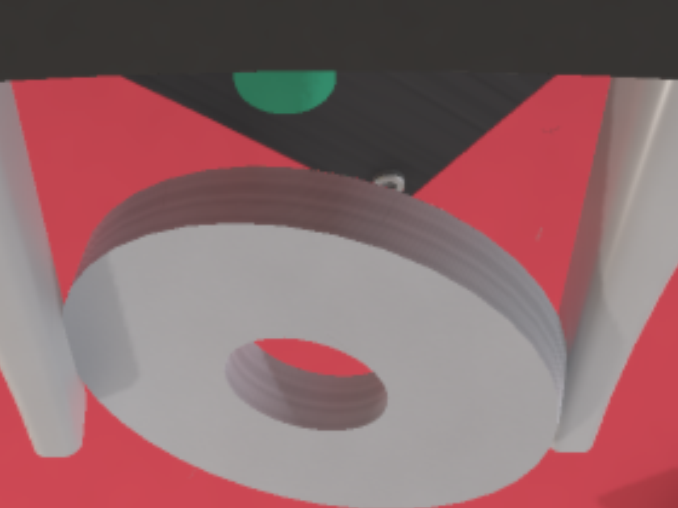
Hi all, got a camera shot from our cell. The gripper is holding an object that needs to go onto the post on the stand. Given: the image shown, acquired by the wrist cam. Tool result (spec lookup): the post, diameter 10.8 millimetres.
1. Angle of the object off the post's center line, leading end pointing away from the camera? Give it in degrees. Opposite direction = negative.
-3.9
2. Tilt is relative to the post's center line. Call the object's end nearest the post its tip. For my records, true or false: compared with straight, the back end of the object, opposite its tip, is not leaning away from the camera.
False
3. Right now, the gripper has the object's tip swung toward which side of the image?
Right
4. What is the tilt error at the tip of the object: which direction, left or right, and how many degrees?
Right, 12.3°
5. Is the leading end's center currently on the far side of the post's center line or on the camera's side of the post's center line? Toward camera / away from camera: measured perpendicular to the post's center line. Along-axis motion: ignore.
Far side
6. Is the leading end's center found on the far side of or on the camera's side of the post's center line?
Far side
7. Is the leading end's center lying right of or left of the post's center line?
Right
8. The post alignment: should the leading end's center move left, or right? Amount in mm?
Left, 4 mm
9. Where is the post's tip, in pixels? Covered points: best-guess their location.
[284, 77]
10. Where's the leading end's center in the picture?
[320, 330]
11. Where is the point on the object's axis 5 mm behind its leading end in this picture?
[309, 372]
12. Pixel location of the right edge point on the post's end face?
[335, 77]
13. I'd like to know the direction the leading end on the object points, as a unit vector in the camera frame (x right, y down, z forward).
[0.20, -0.89, 0.40]
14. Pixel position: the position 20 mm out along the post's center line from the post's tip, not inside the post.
[283, 213]
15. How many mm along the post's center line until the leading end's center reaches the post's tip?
28 mm
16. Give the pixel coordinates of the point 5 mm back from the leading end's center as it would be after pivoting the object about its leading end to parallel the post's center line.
[320, 371]
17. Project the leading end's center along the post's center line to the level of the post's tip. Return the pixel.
[317, 134]
